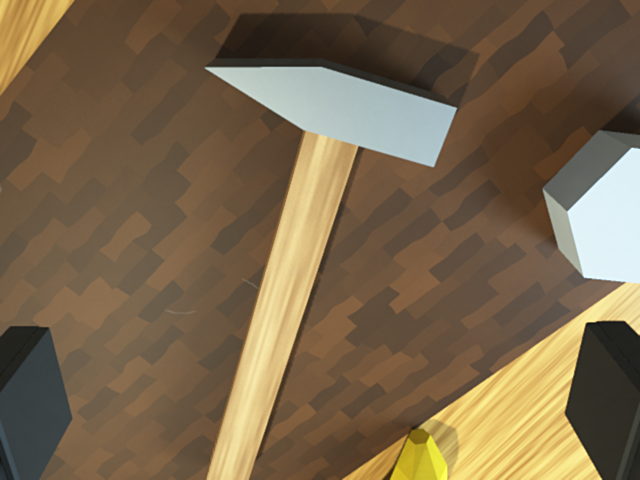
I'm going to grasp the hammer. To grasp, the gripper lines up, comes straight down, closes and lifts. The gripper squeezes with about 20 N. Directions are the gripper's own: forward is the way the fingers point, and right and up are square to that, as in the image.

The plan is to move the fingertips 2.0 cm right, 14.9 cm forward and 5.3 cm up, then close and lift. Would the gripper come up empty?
Yes

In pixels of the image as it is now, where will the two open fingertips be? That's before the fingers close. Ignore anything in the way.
[247, 10] and [488, 9]

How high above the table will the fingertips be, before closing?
0.4 cm
